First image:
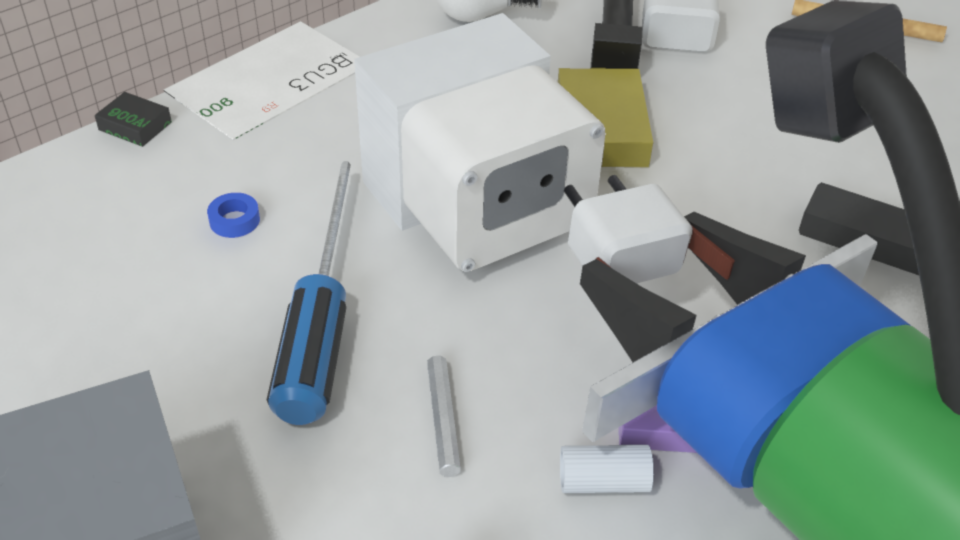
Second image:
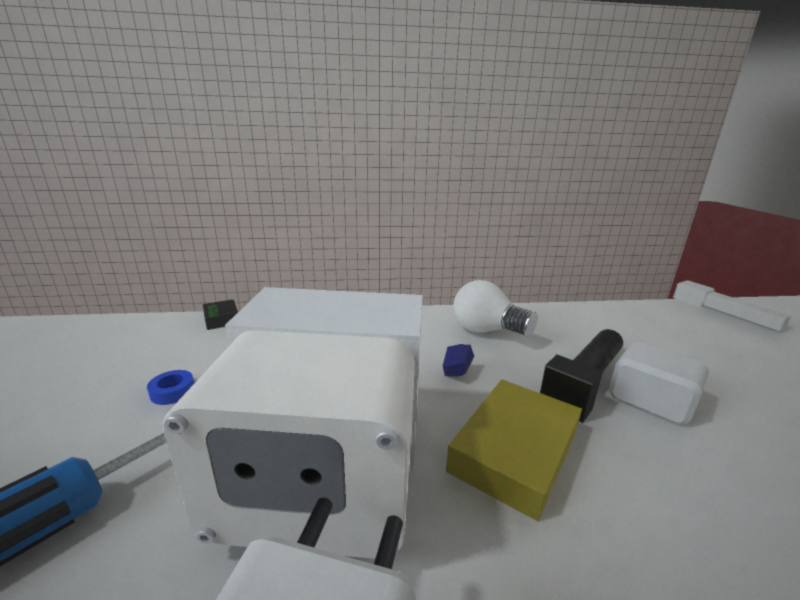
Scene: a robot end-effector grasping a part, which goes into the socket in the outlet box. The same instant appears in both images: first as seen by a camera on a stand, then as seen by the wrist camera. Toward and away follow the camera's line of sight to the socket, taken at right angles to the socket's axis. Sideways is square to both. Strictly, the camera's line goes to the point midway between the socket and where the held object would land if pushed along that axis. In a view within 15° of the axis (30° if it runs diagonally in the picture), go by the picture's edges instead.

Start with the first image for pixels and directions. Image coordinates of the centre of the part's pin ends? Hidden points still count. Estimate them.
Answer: [590, 183]
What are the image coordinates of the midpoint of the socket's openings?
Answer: [525, 188]
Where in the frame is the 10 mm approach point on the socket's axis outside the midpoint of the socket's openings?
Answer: [540, 203]
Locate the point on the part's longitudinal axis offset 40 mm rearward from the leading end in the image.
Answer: [638, 250]
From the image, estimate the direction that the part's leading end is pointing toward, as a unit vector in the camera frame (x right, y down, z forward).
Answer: [-0.38, -0.66, 0.65]
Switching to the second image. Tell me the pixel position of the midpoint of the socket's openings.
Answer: [277, 473]
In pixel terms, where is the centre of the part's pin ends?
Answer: [360, 510]
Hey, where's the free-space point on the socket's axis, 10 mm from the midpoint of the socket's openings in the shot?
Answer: [263, 504]
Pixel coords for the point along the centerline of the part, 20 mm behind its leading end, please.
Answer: [330, 591]
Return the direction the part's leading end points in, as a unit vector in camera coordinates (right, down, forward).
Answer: [0.23, -0.40, 0.89]
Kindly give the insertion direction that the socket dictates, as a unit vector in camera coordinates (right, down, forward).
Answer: [0.08, -0.40, 0.91]
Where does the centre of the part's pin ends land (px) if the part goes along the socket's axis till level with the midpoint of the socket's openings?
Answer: [364, 485]
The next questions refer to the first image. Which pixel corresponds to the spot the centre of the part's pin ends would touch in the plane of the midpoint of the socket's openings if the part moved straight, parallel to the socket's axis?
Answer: [578, 171]
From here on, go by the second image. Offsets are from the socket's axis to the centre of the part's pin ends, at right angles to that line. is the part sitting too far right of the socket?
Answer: yes
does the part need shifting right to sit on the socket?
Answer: no
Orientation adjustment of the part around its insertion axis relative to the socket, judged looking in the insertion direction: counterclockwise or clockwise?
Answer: counterclockwise
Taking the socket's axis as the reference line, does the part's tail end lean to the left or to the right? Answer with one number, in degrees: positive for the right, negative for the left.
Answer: -8.3
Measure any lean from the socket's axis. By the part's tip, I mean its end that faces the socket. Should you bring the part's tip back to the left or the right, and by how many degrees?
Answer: The left, 8.3°
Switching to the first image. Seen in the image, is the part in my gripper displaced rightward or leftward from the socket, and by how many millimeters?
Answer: Rightward, 19.0 mm
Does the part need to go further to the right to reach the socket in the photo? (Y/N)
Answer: N
